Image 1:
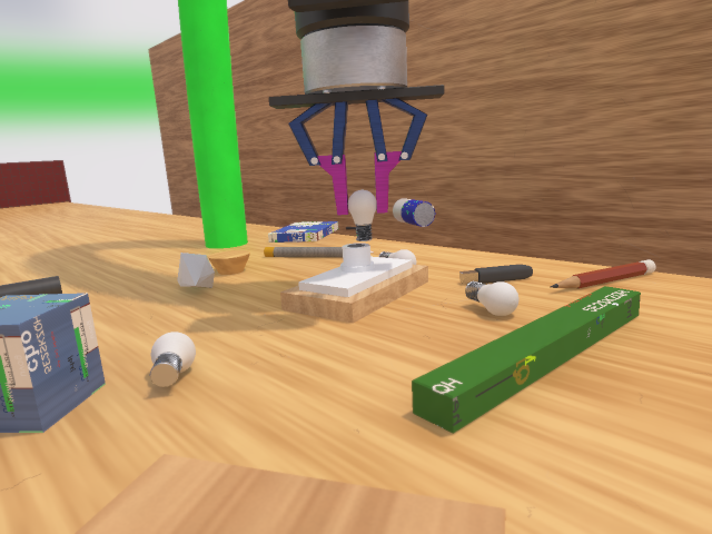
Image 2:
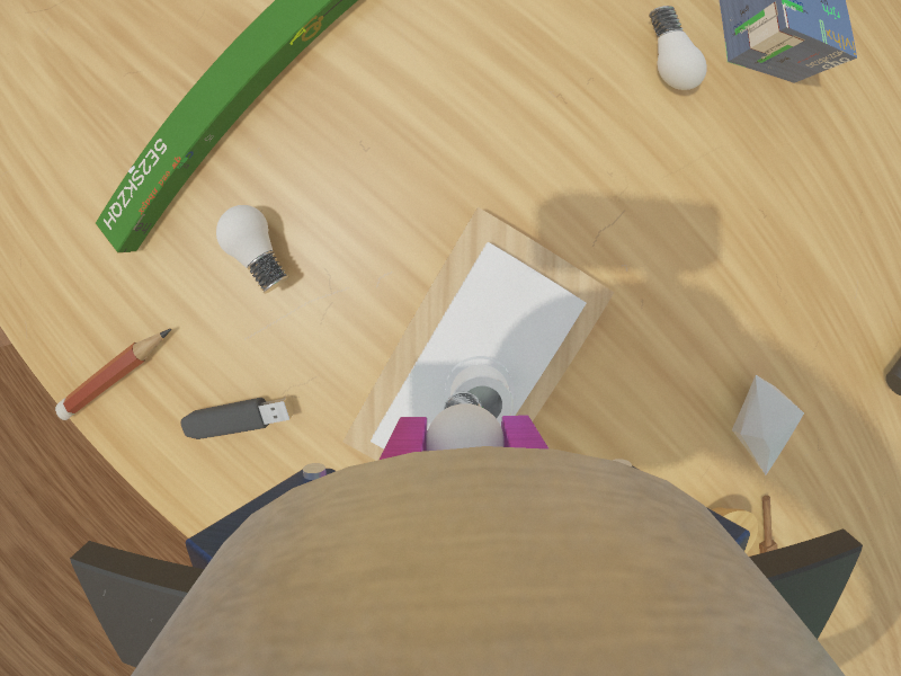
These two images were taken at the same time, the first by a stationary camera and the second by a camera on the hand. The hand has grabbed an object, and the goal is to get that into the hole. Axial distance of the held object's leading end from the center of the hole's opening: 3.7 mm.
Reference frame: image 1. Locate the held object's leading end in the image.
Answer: [364, 240]

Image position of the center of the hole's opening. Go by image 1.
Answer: [356, 245]

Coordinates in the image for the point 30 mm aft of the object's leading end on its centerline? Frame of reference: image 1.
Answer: [361, 197]

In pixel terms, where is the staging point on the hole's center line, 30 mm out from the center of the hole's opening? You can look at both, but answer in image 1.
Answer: [353, 203]

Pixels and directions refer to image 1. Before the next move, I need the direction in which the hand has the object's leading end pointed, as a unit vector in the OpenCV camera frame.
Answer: [0.06, 0.97, 0.23]

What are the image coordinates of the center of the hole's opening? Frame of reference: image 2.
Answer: [481, 405]

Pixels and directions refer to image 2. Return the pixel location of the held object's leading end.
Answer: [463, 409]

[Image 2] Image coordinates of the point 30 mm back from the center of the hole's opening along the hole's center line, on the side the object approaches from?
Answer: [488, 445]

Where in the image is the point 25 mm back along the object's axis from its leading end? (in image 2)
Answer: [465, 442]

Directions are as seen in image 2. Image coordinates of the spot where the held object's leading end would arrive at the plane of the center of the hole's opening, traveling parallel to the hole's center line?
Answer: [462, 404]

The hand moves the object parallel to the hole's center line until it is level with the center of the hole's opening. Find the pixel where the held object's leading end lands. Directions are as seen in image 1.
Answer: [364, 245]

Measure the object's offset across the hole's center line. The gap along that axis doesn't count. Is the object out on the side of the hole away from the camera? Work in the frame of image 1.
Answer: No

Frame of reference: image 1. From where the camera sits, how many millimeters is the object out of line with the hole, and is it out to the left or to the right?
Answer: 6.0 mm, to the right

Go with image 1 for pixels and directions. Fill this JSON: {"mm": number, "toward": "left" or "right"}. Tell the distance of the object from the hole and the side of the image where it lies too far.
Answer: {"mm": 6.0, "toward": "right"}

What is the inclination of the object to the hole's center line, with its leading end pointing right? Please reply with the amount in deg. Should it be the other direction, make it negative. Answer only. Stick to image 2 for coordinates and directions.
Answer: 0
